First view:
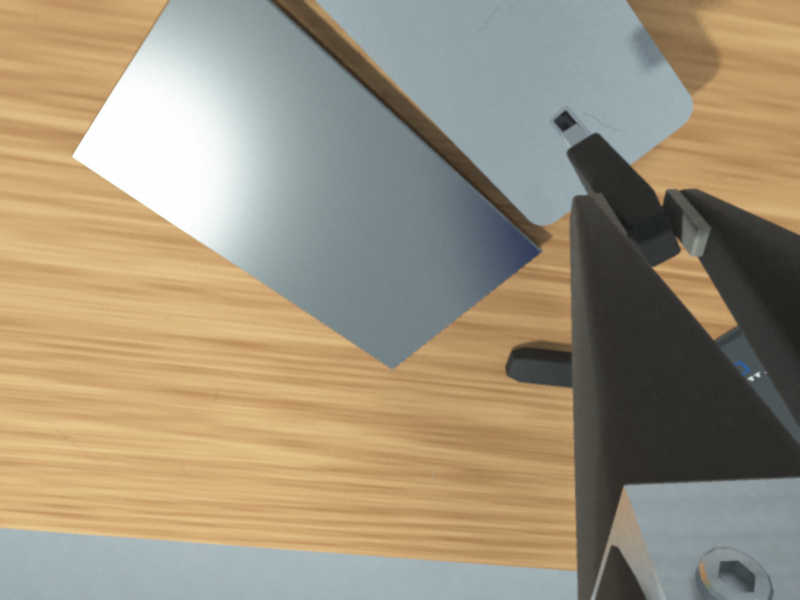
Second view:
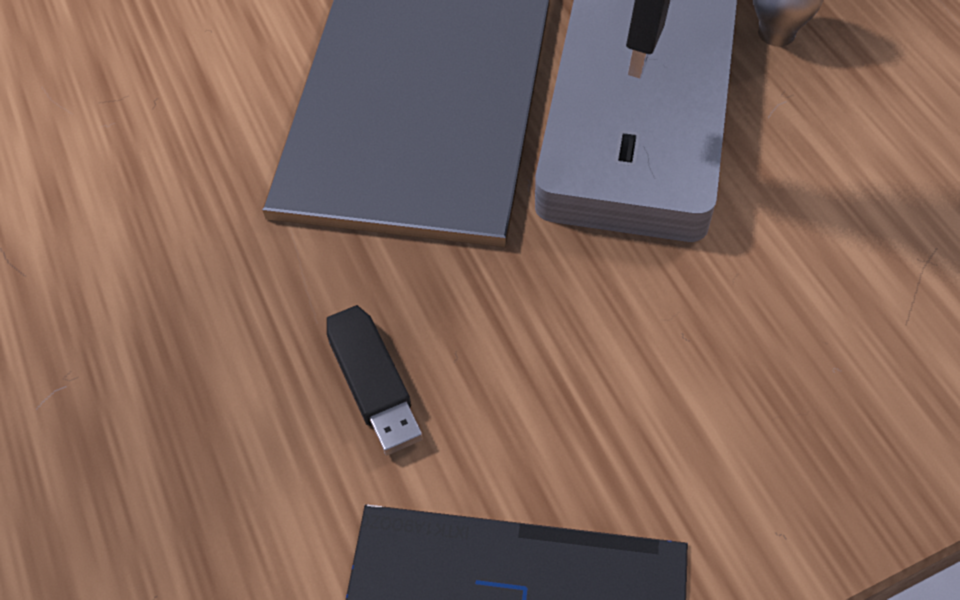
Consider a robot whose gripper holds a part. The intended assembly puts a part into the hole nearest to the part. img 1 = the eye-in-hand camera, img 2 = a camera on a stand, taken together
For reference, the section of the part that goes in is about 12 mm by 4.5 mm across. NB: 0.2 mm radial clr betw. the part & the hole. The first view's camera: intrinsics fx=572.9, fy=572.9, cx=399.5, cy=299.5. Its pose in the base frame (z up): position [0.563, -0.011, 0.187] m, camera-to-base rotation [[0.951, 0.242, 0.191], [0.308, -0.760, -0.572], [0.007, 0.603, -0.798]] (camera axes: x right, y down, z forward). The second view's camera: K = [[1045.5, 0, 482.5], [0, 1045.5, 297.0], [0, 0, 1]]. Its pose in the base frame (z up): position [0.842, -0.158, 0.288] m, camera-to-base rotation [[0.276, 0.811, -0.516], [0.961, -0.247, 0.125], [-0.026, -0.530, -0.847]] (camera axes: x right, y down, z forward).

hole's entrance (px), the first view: (571, 129)
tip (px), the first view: (578, 147)
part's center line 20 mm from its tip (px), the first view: (604, 177)
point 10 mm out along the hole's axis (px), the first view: (579, 141)
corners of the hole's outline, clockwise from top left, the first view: (552, 120), (565, 109), (589, 137), (575, 148)
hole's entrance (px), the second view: (627, 147)
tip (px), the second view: (639, 64)
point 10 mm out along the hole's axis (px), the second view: (630, 128)
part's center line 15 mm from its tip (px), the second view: (646, 29)
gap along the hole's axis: 30 mm
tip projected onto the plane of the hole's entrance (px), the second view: (630, 127)
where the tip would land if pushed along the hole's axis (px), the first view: (553, 108)
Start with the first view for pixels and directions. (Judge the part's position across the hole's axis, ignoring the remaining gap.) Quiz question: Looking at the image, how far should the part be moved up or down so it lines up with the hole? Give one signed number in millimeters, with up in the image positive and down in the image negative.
-6 mm
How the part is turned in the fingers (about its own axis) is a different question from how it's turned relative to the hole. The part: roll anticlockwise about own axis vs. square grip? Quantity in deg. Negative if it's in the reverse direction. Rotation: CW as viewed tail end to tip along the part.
31
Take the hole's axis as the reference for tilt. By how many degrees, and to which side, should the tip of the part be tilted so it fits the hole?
2° to the right
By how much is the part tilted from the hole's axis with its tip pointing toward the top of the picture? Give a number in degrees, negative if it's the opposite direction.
-2
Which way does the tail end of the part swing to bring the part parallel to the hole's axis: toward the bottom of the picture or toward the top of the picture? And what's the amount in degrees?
2 deg down
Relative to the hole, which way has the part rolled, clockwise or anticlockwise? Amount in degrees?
10 deg clockwise
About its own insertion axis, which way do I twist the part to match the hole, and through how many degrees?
Counterclockwise, through 10 degrees.
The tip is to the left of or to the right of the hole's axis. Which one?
left
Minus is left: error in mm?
-7 mm
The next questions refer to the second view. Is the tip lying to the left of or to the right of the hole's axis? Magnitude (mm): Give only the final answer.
0 mm
